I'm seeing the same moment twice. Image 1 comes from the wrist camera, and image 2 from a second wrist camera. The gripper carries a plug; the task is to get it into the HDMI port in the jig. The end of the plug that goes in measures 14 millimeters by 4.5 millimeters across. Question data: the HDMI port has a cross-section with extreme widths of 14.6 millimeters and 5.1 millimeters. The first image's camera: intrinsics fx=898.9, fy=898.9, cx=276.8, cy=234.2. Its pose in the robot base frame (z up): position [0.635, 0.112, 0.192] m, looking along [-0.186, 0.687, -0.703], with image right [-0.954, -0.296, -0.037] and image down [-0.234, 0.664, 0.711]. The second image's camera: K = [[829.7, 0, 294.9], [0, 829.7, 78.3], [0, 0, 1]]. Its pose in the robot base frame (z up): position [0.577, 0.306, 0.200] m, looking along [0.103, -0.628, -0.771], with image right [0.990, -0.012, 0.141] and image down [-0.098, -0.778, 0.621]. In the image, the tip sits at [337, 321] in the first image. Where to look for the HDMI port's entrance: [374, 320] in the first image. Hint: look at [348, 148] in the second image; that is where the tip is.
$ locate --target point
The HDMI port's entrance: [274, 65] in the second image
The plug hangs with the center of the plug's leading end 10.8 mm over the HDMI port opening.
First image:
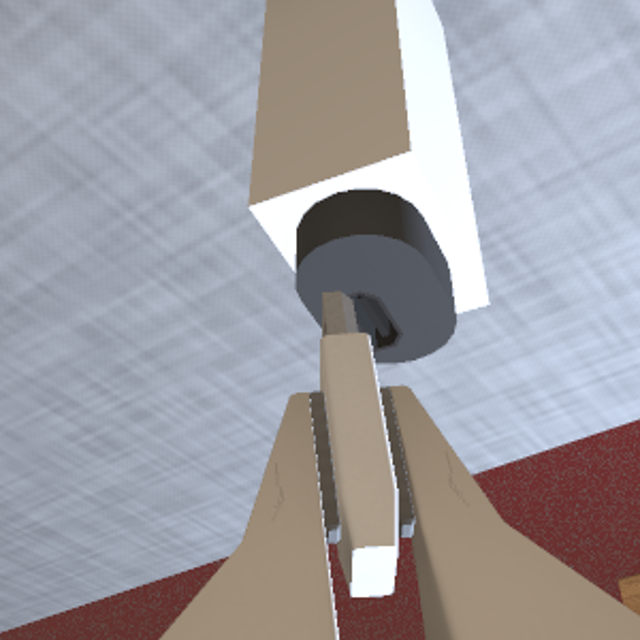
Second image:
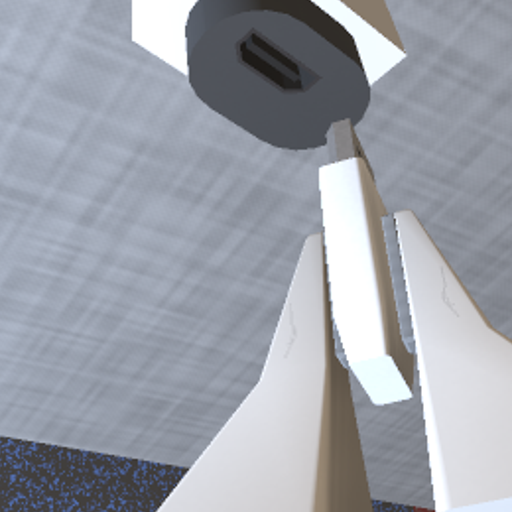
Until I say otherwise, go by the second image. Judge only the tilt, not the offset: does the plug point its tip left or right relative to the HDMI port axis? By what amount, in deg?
5° right
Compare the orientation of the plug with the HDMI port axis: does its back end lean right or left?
left
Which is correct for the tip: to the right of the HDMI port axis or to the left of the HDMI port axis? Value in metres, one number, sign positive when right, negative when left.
0.0085
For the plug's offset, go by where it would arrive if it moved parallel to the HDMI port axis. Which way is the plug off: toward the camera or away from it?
Away from the camera, 11.8 mm.
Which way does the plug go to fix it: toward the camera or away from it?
Toward the camera, 11.8 mm.
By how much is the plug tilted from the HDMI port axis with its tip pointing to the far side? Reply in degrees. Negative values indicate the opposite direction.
-3
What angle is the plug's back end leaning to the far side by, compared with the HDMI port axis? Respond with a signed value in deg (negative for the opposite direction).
3
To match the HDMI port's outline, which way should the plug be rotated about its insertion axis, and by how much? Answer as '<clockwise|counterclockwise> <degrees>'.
counterclockwise 25
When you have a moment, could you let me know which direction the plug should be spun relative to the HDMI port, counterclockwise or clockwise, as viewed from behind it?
Counterclockwise
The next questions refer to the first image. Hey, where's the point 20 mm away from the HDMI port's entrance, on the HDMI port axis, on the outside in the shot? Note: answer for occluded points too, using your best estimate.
[379, 421]
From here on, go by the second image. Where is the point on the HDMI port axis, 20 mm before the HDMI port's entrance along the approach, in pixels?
[291, 149]
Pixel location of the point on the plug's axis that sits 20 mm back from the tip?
[363, 250]
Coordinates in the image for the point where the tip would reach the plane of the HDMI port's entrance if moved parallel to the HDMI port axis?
[336, 105]
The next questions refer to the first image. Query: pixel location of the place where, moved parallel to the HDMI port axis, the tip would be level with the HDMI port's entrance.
[336, 269]
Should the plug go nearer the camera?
No
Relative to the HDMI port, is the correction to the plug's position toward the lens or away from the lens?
Away from the lens
